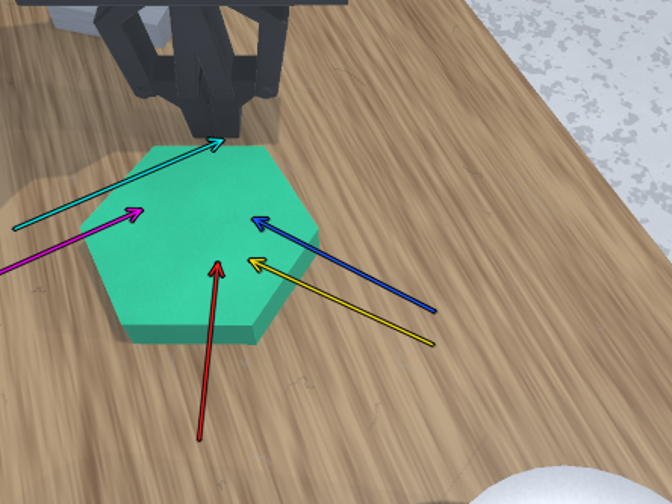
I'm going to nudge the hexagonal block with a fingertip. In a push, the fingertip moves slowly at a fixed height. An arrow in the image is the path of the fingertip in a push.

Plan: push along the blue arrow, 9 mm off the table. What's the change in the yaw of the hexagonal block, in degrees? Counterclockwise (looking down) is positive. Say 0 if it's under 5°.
24
